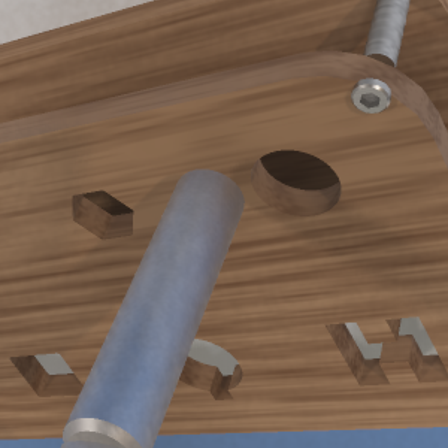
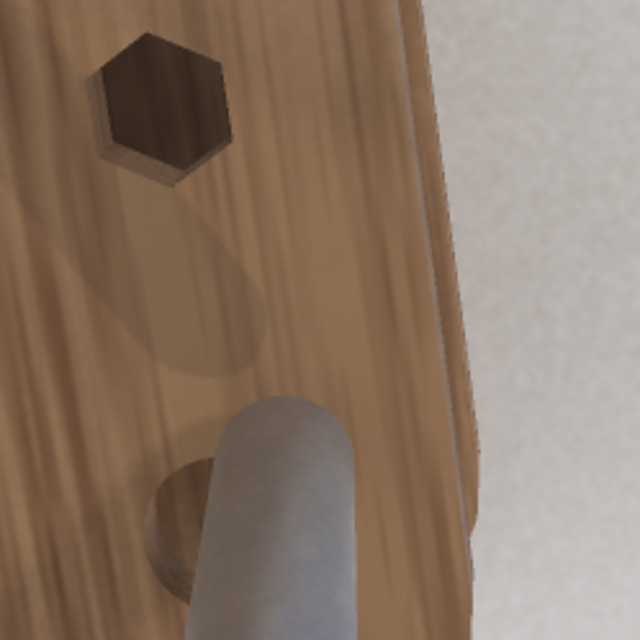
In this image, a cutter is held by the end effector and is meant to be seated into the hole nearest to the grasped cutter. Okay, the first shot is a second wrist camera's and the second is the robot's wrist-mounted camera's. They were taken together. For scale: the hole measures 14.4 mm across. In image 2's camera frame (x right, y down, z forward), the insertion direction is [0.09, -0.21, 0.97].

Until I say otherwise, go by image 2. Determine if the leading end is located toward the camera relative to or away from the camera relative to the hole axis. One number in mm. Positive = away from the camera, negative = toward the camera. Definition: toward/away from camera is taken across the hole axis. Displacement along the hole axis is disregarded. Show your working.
Image 2: leading end at (284, 456), hole at (226, 536)
Image 1: leading end at (211, 192), hole at (295, 183)
Let g be the gap along the axis, d the offset away from image 2's camera, and s the offset to the right in image 2
s ≈ 2.4 mm
In image 2 it looks -7.4 mm out along the axis: 0.42 g + 0.91 d - 0.02 s = -7.4
In image 1 it looks 4.9 mm out along the axis: 0.71 g - 0.1 d - 0.7 s = 4.9
Solving: g = 7.6 mm, d = -11.6 mm
So: -11.6
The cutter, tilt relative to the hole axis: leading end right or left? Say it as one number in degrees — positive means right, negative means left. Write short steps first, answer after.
Leading end at (284, 456)
20 mm back along its center line: (276, 564)
If it were straight, that would be at (251, 561)
The difference has a component of 24.5 px right
At about 14.39 px/mm, that's 24.5 / 14.39 = 1.7 mm
Its rear end leans asin(1.7 / 20) = 5° that way, so its leading end points left
So: -5
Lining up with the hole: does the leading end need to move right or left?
left
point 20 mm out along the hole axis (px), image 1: (269, 276)
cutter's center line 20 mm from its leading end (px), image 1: (175, 278)
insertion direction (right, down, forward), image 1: [0.35, -0.64, 0.68]
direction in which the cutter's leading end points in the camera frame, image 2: [0.00, -0.22, 0.98]
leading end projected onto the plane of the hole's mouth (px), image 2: (295, 422)
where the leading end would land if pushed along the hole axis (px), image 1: (223, 160)
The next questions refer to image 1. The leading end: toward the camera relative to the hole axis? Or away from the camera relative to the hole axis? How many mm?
toward, 0.2 mm
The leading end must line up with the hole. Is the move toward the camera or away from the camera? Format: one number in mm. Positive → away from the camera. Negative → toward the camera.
0.2
